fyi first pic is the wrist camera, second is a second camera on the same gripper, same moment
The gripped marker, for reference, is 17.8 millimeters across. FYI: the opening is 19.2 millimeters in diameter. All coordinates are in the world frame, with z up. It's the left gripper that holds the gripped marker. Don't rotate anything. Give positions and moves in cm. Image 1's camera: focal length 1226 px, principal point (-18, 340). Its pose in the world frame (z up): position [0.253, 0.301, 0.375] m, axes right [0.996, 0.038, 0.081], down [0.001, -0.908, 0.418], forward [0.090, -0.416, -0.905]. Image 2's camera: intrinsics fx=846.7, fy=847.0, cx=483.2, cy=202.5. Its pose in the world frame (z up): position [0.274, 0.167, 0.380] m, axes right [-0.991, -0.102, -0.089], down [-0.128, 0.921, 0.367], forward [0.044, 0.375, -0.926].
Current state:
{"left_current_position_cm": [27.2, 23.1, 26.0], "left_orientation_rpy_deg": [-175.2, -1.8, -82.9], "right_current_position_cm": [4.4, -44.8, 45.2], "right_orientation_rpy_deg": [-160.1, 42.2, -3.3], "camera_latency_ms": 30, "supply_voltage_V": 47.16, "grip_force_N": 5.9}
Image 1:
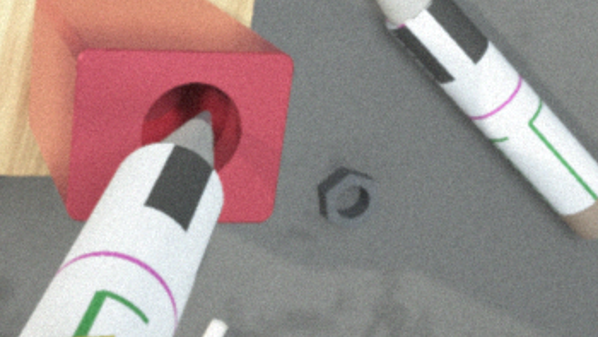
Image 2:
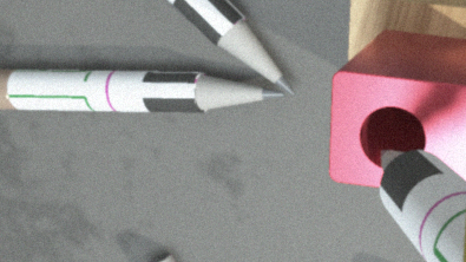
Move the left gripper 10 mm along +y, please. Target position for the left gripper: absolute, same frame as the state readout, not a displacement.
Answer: [27.2, 24.1, 26.0]
